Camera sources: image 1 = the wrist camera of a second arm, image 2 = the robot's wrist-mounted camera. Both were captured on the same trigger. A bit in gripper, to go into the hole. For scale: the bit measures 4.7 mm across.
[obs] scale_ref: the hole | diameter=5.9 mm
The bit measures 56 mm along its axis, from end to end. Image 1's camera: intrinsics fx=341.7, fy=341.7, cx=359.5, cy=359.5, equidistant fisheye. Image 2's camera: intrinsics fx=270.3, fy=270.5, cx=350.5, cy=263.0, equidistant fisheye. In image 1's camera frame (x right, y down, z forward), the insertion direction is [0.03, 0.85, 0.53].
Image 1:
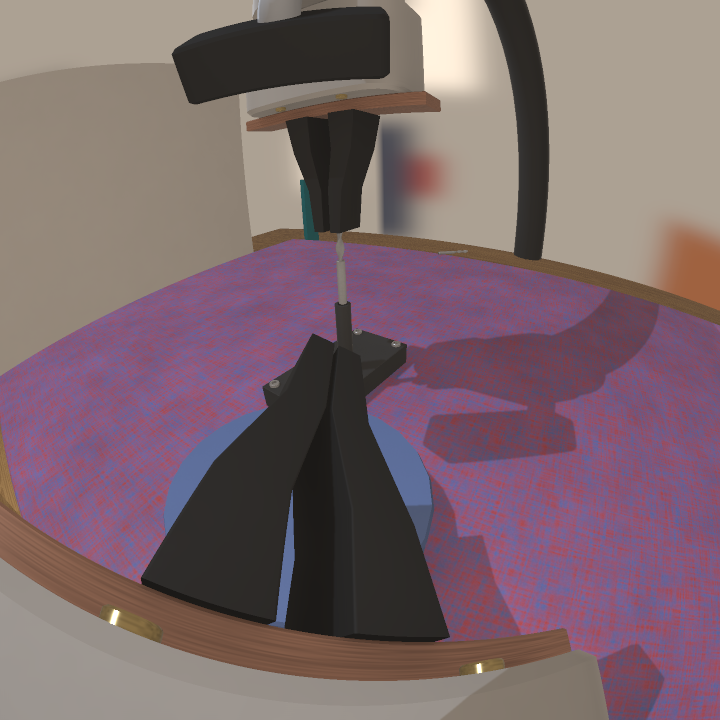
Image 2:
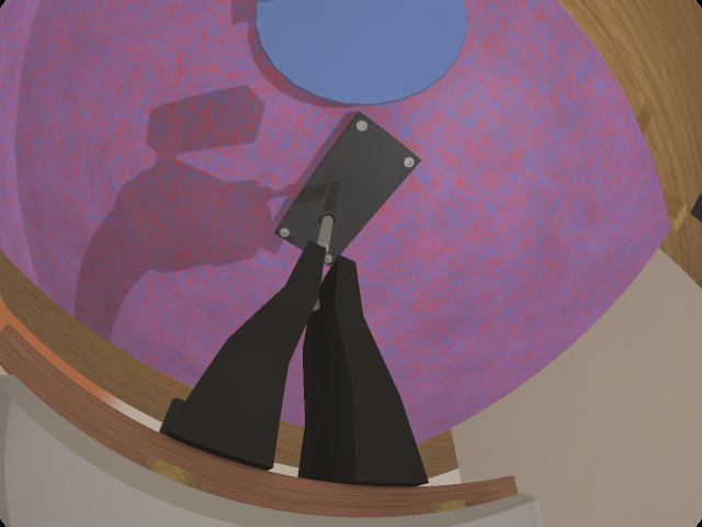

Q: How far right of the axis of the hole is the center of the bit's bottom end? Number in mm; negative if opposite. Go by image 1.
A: 0.2
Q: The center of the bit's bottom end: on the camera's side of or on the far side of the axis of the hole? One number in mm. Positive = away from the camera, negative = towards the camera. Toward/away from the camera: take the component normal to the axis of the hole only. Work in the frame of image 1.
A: -0.1
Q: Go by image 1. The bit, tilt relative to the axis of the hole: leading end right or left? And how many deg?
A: 0°
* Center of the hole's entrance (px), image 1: (342, 303)
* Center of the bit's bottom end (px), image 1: (343, 303)
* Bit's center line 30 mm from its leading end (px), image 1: (340, 251)
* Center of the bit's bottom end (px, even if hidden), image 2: (328, 220)
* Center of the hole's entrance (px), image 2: (328, 220)
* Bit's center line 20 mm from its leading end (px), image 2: (323, 242)
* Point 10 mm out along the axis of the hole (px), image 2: (326, 230)
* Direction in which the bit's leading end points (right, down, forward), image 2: [0.01, -0.56, 0.83]
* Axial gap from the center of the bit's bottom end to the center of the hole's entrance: 0.2 mm
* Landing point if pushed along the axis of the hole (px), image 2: (328, 219)
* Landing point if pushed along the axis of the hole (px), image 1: (343, 303)
